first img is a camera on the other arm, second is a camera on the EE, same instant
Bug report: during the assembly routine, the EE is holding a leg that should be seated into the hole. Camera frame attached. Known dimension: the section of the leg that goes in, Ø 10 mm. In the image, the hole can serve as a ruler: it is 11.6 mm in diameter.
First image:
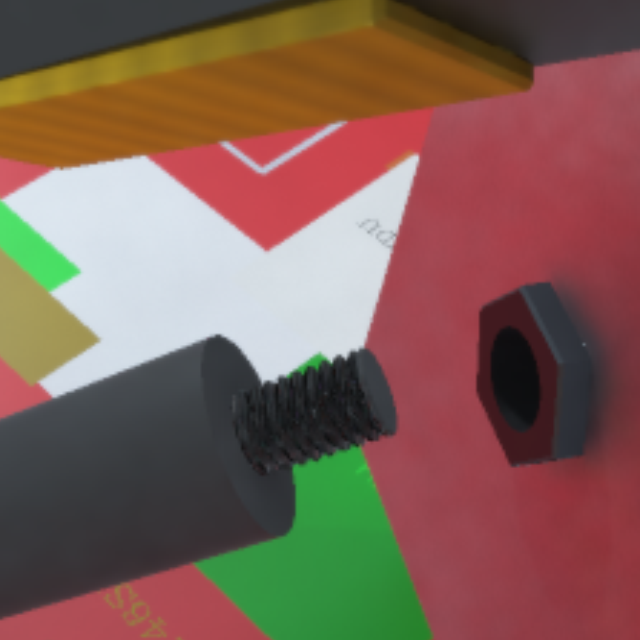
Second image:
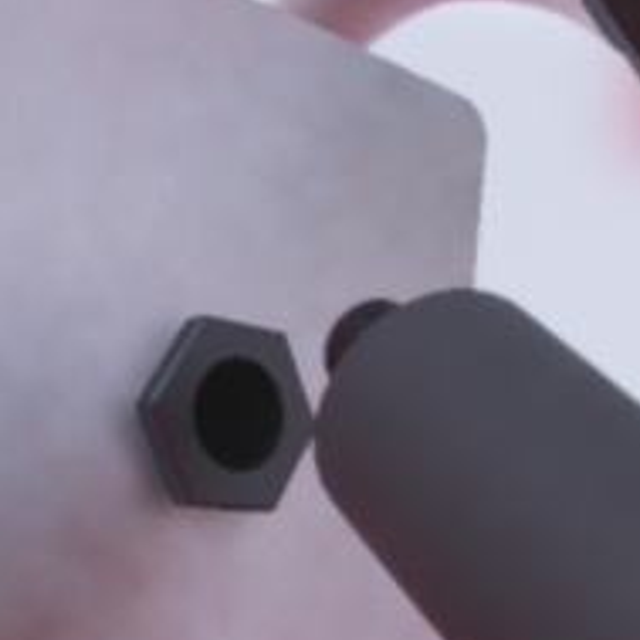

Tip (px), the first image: (380, 390)
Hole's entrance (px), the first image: (514, 379)
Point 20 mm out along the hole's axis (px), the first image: (337, 404)
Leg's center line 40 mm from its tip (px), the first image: (54, 501)
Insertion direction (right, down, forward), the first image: [0.98, -0.14, 0.12]
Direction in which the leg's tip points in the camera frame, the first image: [0.85, -0.32, -0.42]
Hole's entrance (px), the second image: (240, 414)
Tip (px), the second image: (369, 345)
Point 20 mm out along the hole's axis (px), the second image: (366, 392)
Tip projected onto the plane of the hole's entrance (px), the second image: (262, 368)
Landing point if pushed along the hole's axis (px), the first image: (536, 367)
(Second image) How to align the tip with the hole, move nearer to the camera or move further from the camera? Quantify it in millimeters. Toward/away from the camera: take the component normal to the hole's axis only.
Nearer, 3.8 mm
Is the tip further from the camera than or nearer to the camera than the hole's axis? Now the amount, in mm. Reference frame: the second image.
Further, 3.8 mm
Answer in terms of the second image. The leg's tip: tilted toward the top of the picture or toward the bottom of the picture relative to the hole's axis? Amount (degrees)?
Up, 28 degrees
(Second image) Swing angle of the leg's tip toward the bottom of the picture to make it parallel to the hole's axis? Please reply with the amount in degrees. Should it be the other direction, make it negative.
28
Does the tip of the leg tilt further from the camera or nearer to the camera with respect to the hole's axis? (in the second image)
Further
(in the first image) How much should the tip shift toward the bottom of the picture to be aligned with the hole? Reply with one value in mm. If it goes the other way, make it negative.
0.9
